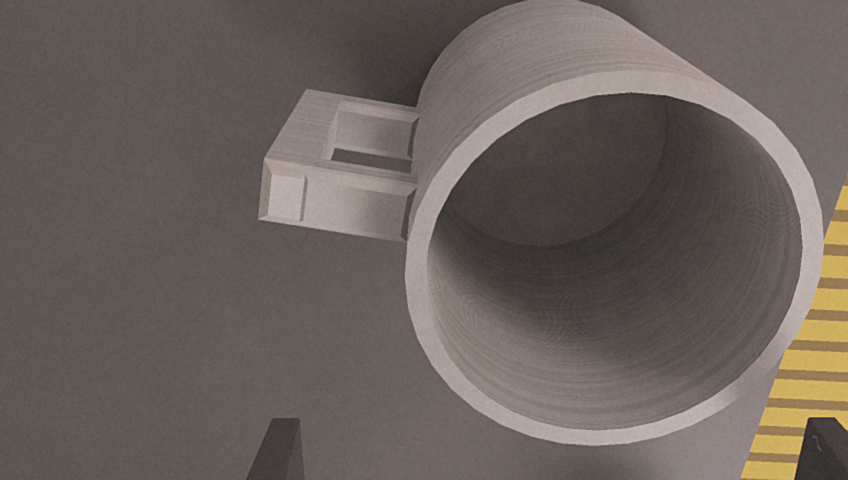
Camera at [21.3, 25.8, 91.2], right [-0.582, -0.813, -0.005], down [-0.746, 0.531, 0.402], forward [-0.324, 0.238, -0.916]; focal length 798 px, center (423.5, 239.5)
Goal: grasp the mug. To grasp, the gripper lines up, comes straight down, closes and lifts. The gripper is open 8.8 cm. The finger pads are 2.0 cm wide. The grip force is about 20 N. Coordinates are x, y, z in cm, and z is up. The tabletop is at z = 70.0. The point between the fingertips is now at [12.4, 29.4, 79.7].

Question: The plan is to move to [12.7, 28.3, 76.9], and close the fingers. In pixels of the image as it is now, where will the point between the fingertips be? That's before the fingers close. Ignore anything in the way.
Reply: [569, 337]

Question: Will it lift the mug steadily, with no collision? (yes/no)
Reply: yes

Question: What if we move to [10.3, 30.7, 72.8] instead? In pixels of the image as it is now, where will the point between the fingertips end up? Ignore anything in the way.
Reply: [518, 368]
